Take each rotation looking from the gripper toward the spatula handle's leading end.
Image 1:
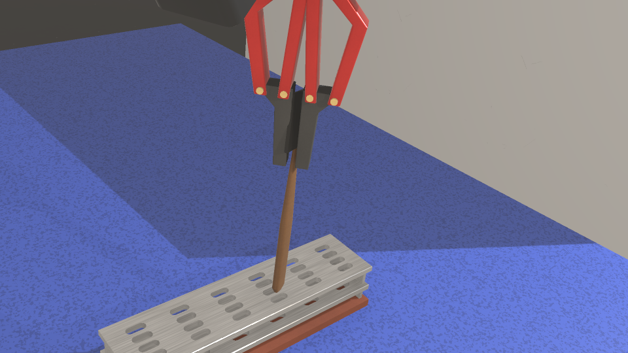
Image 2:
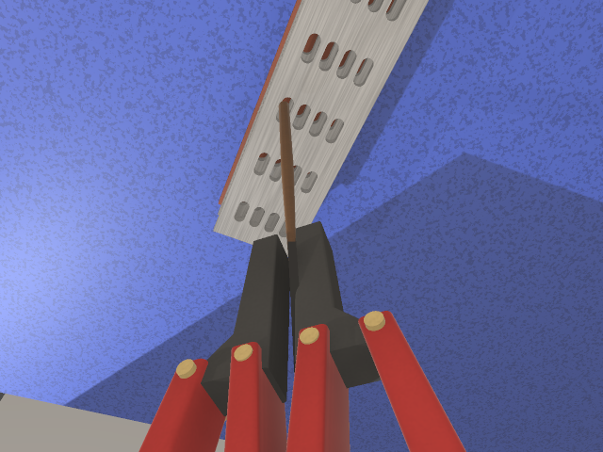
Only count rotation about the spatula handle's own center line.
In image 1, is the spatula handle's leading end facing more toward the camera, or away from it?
away

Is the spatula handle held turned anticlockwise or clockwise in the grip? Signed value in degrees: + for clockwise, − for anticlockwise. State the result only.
18

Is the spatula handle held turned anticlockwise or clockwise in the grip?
clockwise
